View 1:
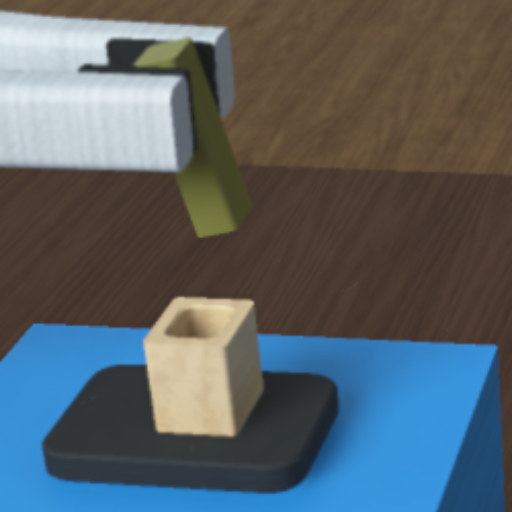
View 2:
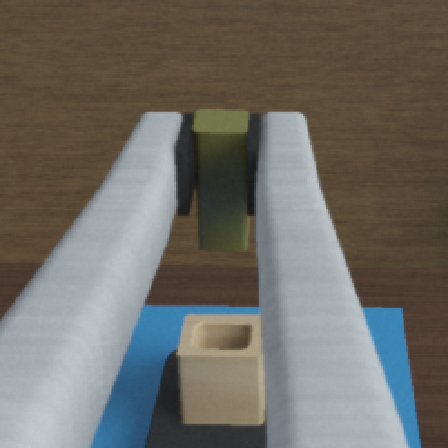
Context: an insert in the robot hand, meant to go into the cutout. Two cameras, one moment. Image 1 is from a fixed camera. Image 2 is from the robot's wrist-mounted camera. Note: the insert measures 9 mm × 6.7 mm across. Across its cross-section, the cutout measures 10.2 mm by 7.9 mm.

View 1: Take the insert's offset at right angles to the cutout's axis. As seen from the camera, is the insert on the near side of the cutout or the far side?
near
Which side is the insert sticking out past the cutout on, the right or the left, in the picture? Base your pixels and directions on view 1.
right
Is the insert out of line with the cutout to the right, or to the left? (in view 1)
right
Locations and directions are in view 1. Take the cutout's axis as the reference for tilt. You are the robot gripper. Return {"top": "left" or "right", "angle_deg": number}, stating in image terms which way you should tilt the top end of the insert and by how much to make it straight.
{"top": "right", "angle_deg": 13}
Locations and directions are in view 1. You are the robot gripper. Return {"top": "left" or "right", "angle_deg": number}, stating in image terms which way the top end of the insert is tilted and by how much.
{"top": "left", "angle_deg": 13}
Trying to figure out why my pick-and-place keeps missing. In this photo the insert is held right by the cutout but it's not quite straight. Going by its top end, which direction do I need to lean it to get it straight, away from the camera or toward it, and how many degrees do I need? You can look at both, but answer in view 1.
Toward the camera, 3°
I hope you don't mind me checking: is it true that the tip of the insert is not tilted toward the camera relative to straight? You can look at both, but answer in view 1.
No
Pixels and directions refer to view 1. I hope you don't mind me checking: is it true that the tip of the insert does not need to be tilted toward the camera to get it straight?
Yes
